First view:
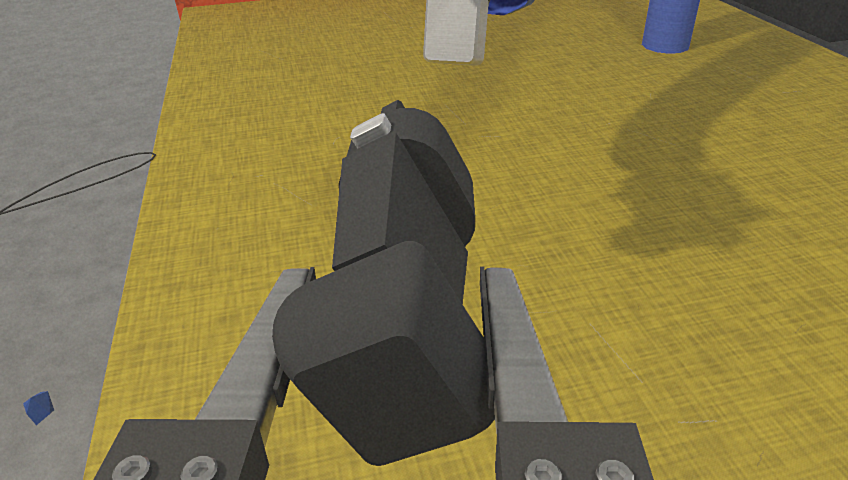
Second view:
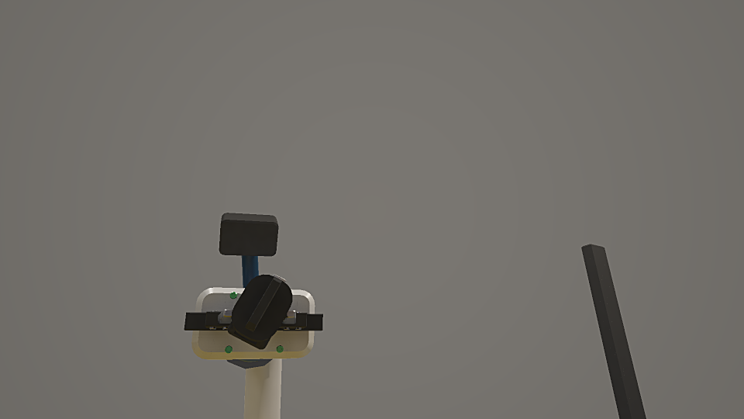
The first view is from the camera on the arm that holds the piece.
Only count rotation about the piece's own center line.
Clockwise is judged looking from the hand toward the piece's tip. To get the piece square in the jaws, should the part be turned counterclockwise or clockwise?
Clockwise
